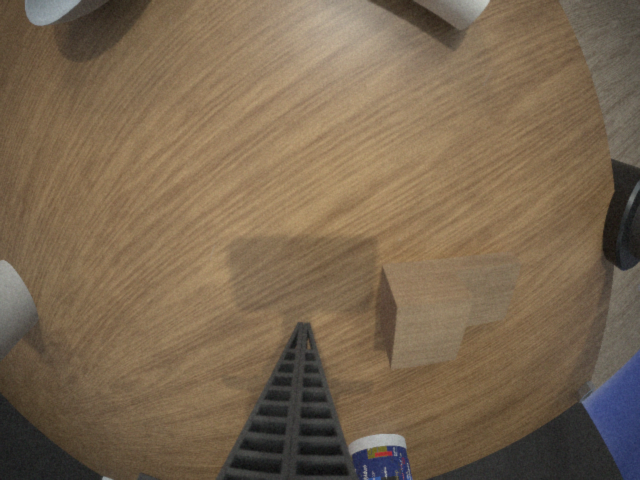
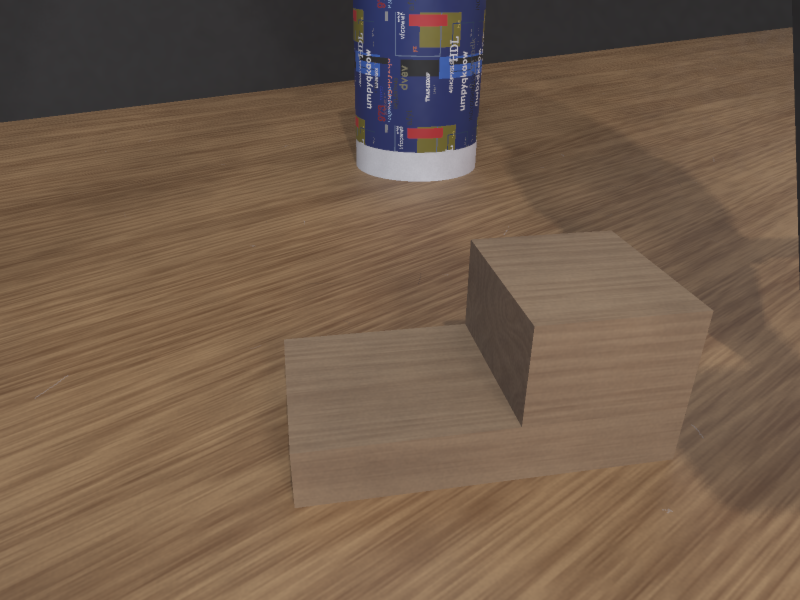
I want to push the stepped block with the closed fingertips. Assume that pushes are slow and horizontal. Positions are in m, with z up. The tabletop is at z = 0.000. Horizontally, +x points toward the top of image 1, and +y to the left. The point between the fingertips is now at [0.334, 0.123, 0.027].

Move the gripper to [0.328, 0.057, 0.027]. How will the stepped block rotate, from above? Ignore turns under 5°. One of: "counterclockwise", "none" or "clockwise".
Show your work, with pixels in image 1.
The push goes from [304, 325] to [425, 331].
In image 1, it goes mostly right.
The center of mass is at [440, 305]. Projected to the push's height, it's at [447, 317].
The push's line passes below the center of mass.
Pushing right, below the center of mass, turns it counterclockwise.
Answer: counterclockwise

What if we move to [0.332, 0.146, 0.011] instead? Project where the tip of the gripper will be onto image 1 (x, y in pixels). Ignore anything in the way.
[264, 308]

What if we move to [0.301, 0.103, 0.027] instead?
[339, 367]

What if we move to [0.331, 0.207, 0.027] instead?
[162, 319]

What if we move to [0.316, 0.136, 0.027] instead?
[281, 348]

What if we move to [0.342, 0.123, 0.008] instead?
[304, 291]
